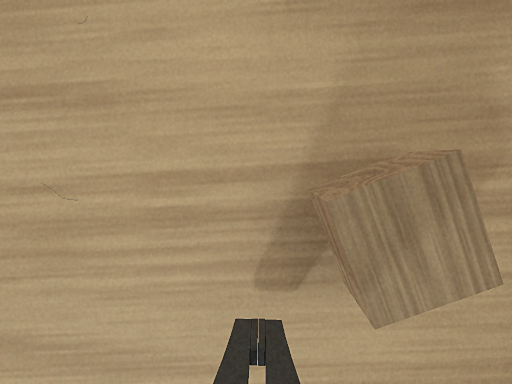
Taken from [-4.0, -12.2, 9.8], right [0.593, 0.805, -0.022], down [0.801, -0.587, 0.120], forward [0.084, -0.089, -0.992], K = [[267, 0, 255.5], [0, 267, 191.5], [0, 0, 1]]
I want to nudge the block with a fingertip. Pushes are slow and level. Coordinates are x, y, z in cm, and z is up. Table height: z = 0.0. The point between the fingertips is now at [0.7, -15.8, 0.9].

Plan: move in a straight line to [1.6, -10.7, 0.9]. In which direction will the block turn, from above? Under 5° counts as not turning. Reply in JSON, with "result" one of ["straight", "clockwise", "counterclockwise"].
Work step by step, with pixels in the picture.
The push goes from [258, 325] to [392, 266].
In the picture, it goes mostly right.
The center of mass is at [390, 229]. Projected to the push's height, it's at [383, 225].
The push's line passes below the center of mass.
Pushing right, below the center of mass, turns it counterclockwise.
Answer: {"result": "counterclockwise"}

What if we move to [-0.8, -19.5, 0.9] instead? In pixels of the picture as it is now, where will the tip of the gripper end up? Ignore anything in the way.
[151, 350]

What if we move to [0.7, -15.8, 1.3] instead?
[258, 331]

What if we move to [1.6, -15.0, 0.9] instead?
[289, 331]
